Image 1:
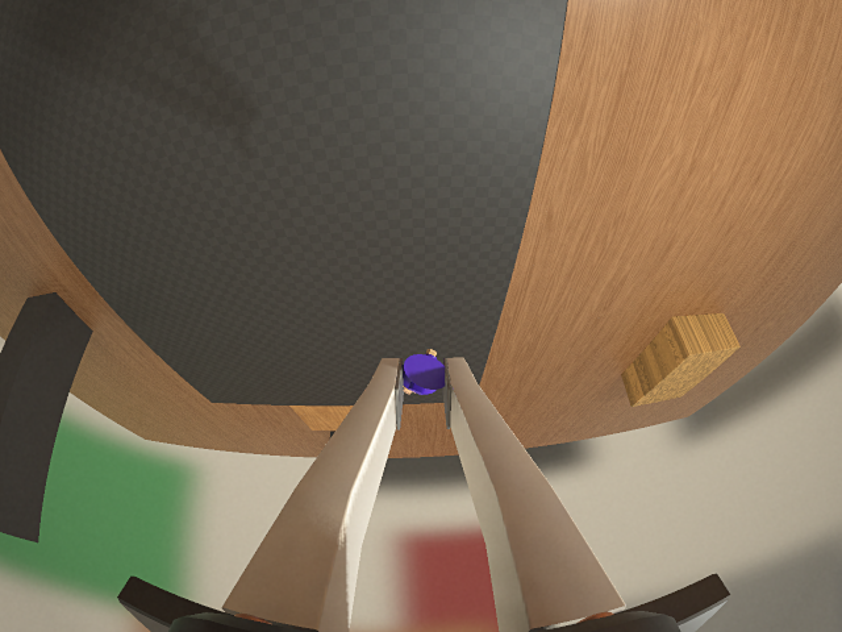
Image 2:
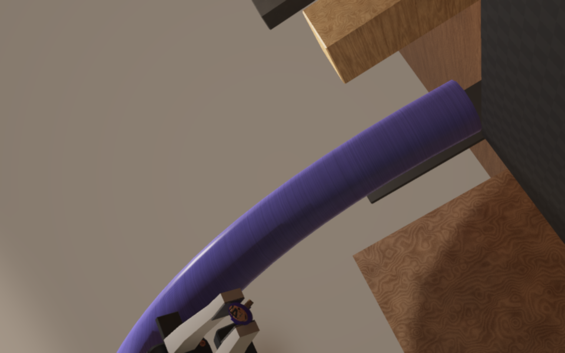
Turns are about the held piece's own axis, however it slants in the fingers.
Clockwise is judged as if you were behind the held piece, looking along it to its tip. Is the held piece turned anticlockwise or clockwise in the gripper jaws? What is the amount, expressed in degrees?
Clockwise, 23 degrees
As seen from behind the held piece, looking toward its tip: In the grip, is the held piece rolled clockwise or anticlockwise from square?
Clockwise
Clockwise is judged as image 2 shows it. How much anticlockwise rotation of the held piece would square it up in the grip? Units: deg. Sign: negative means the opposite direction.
-23
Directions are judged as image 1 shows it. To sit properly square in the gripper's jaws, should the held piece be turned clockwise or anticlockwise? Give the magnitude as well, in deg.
Anticlockwise, 23 degrees
